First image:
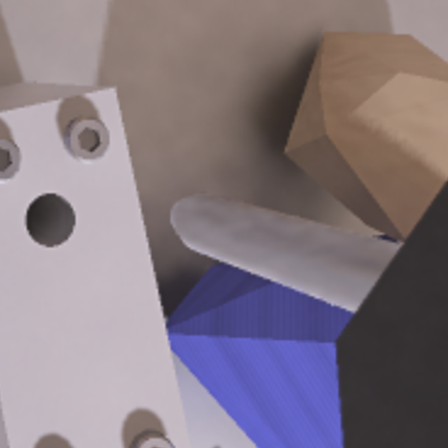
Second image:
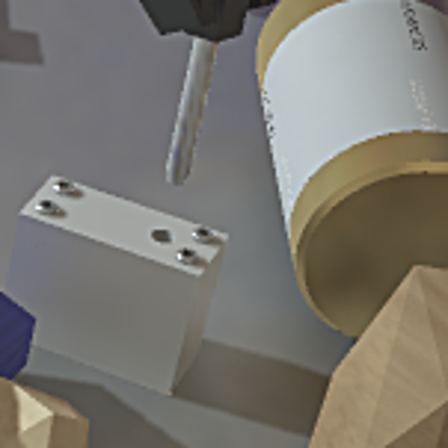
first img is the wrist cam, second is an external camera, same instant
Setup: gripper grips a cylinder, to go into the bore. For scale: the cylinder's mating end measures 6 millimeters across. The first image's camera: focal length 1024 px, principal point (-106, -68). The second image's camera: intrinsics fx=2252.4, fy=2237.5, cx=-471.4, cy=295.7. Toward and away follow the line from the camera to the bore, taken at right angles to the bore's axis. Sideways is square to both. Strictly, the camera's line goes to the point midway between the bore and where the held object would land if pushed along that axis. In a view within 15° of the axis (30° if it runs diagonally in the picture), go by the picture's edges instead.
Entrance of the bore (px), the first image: (50, 219)
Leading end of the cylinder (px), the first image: (187, 217)
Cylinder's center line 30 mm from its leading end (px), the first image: (367, 275)
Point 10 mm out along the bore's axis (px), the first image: (77, 232)
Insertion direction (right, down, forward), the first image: [-0.17, 0.12, 0.98]
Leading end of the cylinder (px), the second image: (175, 181)
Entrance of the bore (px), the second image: (163, 236)
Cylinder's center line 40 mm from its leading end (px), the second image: (205, 47)
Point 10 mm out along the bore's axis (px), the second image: (170, 205)
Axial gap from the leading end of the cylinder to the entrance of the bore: 23 mm
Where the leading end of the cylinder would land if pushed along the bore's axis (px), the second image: (158, 253)
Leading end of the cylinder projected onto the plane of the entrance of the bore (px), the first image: (107, 190)
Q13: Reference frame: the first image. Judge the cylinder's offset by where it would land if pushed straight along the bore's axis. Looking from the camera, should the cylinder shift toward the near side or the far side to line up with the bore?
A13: Near side
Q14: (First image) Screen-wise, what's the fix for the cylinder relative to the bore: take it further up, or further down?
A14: Take it further down on the screen.
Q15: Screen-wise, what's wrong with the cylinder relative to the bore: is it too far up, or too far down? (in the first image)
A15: It's too far up on the screen.
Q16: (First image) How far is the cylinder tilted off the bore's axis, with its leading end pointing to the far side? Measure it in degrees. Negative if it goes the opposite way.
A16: -1.3
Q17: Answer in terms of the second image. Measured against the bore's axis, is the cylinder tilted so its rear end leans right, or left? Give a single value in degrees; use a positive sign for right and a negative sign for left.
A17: -0.8
